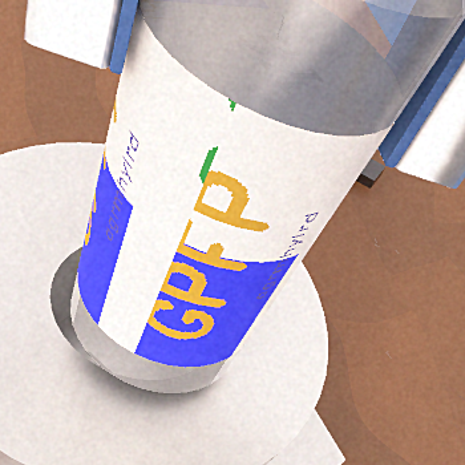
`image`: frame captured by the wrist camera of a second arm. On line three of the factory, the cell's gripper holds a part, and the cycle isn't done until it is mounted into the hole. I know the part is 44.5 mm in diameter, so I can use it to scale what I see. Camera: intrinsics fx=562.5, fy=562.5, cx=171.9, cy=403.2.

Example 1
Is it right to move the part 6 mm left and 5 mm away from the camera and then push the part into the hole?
Not yet. Tilt the part's rear end 3 degrees towards the camera, pivoting on its leading end. Then make that move, and push it straight in.
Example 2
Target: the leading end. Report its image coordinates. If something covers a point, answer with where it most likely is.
[155, 324]
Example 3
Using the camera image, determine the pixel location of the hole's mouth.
[139, 304]
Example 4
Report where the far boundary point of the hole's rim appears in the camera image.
[162, 246]
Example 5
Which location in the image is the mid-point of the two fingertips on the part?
[254, 94]
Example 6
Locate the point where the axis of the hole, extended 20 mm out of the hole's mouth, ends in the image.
[158, 252]
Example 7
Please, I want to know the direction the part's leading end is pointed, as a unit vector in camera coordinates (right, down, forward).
[-0.29, 0.50, 0.81]
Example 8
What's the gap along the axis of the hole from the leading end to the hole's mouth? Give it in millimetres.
1 mm
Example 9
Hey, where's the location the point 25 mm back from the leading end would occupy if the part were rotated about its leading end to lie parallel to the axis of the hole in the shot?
[182, 258]
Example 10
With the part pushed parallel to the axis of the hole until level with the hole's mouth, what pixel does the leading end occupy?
[154, 326]
